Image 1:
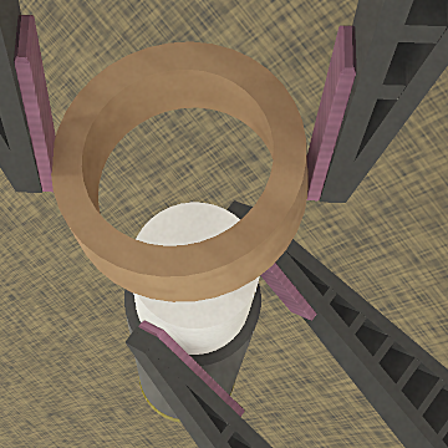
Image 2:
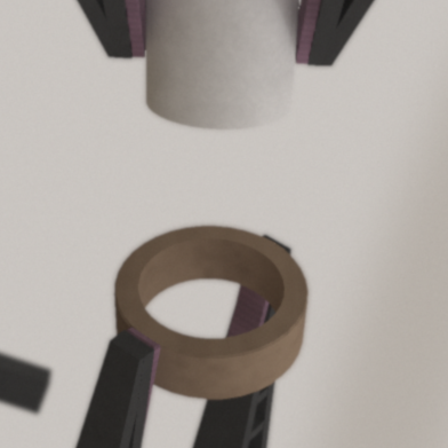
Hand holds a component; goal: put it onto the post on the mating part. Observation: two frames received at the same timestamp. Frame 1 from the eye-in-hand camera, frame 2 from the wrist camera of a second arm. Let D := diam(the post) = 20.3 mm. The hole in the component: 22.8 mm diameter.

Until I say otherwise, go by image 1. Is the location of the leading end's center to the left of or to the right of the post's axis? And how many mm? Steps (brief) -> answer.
Leading end at (186, 188), post at (195, 264)
Gap along the axis ≈ 31.4 mm
Pushed straight on, it lands at (184, 256)
Its miss has a component of 11.2 px to the left
Scale that way ≈ 6.43 px/mm
Offset = 11.2 / 6.43 = 1.7 mm
Answer: 1.7 mm left
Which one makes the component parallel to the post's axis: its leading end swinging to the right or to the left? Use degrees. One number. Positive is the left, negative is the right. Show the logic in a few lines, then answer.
Leading end at (186, 188)
10 mm back along its center line: (175, 151)
If it were straight, that would be at (187, 160)
The difference has a component of 12.9 px to the left
At about 8.58 px/mm, that's 12.9 / 8.58 = 1.5 mm
Its tail end leans asin(1.5 / 10) = 9° that way, so its leading end points to the right
Answer: 9
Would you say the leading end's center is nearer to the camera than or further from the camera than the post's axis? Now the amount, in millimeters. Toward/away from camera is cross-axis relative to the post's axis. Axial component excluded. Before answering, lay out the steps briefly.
Image 1: leading end at (186, 188), post at (195, 264)
Image 2: leading end at (211, 285), post at (218, 101)
Let g be the gap along the axis, d the offset away from image 1's camera, and s the offset to the right in image 1
s ≈ -1.7 mm
In image 1 it looks 9.4 mm out along the axis: 0.26 g + 0.96 d + 0.02 s = 9.4
In image 2 it looks 28.5 mm out along the axis: 0.93 g - 0.2 d + 0.3 s = 28.5
Solving: g = 31.5 mm, d = 1.3 mm
Answer: 1.3 mm further
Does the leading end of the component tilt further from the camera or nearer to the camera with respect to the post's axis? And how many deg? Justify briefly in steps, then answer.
Leading end at (186, 188)
10 mm back along its center line: (175, 151)
If it were straight, that would be at (187, 160)
The difference has a component of 8.0 px further from the camera
At about 8.17 px/mm, that's 8.0 / 8.17 = 1.0 mm
Its tail end leans asin(1.0 / 10) = 6° that way, so its leading end points nearer to the camera
Answer: 6° nearer
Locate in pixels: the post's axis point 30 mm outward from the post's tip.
(199, 202)
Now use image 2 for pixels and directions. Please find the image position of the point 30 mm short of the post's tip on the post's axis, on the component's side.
(211, 284)
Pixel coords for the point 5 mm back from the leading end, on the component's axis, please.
(210, 308)
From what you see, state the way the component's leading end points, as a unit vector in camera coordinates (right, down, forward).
[0.03, -0.79, -0.62]
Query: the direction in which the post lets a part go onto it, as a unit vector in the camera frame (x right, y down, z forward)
[0.04, -0.88, -0.46]
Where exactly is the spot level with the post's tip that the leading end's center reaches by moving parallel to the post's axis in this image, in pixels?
(218, 95)
